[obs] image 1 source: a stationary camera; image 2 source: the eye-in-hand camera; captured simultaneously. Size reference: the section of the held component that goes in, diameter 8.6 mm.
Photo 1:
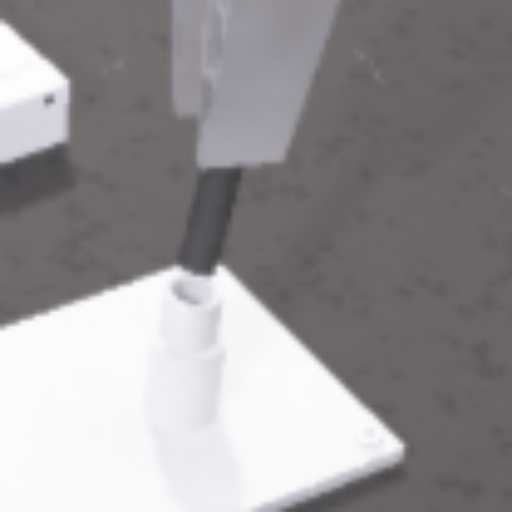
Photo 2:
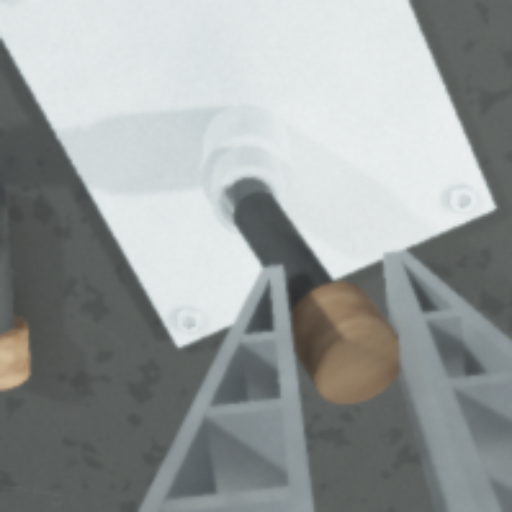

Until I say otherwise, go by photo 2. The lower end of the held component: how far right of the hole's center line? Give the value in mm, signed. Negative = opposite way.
1.1
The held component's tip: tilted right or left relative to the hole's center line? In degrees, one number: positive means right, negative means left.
-18
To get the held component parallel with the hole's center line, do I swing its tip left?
No
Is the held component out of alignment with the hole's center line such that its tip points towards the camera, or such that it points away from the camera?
Towards
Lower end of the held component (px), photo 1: [196, 269]
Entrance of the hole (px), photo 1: [193, 288]
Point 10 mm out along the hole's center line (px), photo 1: [197, 252]
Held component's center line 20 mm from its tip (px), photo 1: [218, 181]
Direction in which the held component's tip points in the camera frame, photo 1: [-0.20, 0.93, 0.31]
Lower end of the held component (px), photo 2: [255, 212]
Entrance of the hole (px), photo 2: [248, 202]
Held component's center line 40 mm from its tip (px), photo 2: [351, 353]
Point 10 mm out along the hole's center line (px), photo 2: [250, 222]
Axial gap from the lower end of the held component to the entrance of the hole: 4.4 mm
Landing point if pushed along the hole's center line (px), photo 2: [255, 204]
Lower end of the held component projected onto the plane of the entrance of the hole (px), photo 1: [194, 285]
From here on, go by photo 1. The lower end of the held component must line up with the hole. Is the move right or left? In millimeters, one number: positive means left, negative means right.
0.1
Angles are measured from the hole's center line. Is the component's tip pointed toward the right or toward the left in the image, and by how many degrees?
Toward the left, 8°
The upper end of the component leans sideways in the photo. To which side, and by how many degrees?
Right, 8°
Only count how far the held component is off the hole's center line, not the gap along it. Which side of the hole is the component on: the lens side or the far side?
the far side
